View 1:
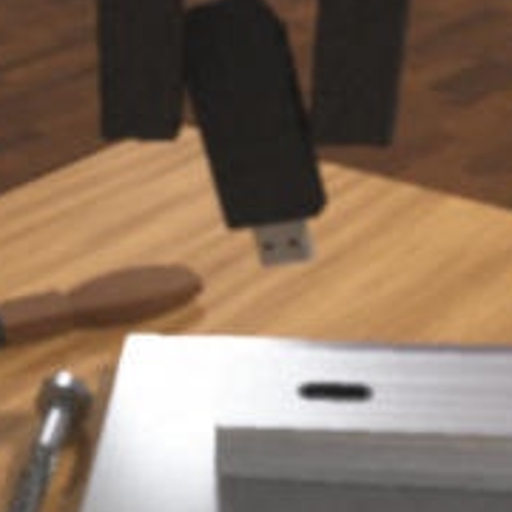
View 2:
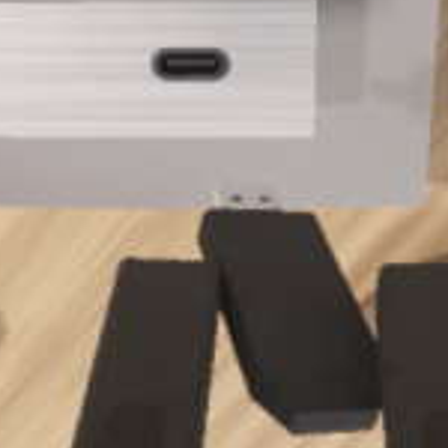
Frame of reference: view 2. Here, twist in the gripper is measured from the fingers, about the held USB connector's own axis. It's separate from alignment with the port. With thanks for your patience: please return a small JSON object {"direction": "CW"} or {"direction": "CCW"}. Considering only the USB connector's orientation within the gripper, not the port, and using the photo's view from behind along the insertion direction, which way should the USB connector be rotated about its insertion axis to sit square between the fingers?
{"direction": "CCW"}
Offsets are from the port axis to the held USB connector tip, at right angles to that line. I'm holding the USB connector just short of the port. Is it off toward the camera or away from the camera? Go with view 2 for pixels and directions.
It's off away from the camera.
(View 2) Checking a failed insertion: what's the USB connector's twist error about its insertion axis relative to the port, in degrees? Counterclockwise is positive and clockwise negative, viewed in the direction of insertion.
-12.9°
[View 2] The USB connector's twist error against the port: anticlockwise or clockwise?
The twist error is clockwise.
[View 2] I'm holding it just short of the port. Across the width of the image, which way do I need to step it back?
To the left.
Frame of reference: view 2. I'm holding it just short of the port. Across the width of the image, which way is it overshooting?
To the right.
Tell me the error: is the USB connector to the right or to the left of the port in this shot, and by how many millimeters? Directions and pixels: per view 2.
To the right, 7.7 millimeters
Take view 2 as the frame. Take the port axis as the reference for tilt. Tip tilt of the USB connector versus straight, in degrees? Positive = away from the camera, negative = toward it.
-4.8°
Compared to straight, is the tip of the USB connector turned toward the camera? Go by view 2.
Yes
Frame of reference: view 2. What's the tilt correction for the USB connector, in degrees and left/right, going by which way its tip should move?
14.3° right
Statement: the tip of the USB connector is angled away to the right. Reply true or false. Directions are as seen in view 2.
false
